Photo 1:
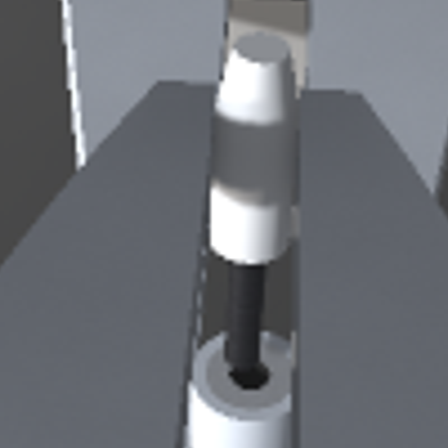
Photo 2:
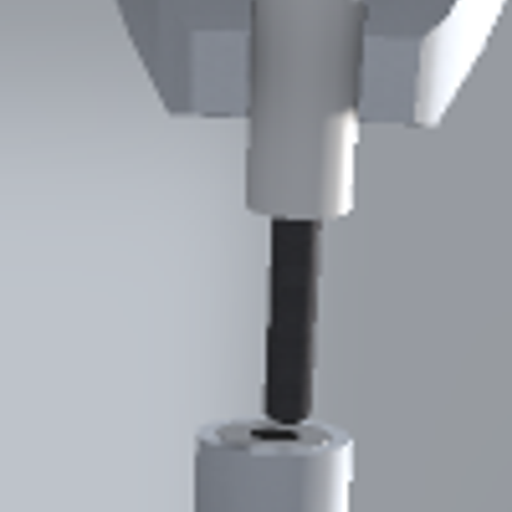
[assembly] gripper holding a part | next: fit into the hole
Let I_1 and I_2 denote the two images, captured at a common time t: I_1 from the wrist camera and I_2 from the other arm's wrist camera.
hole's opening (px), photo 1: (249, 374)
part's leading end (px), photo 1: (241, 361)
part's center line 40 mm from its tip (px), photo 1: (261, 62)
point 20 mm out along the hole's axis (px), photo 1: (258, 253)
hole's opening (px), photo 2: (274, 434)
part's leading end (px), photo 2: (287, 418)
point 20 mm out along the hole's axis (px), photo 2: (286, 194)
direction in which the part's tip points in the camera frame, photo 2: [-0.02, 0.87, 0.49]
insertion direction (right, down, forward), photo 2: [-0.03, 0.93, 0.38]
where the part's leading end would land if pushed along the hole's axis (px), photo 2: (286, 437)
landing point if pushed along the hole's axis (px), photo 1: (241, 369)
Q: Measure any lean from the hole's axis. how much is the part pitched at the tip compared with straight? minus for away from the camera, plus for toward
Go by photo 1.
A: +7.2°
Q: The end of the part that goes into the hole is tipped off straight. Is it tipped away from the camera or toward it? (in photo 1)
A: toward
